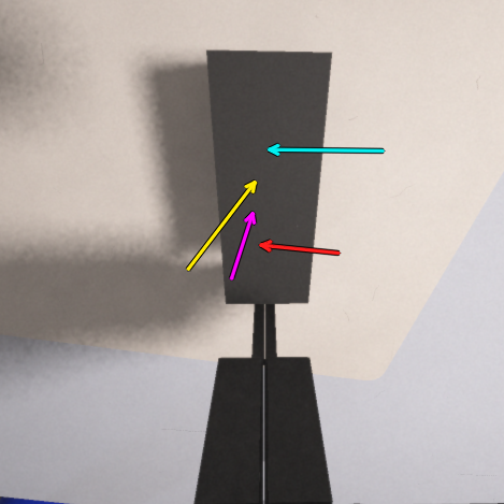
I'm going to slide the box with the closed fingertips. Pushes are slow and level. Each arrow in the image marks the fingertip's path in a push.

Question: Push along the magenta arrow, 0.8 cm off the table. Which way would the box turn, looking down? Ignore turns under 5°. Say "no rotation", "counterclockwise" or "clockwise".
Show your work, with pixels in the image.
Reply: The push goes from (231, 278) to (252, 213).
In the image, it goes mostly up.
The center of mass is at (267, 179). Projected to the push's height, it's at (267, 167).
The push's line passes through the center of mass.
Pushing up, through the center of mass, slides it with almost no turn.
Answer: no rotation
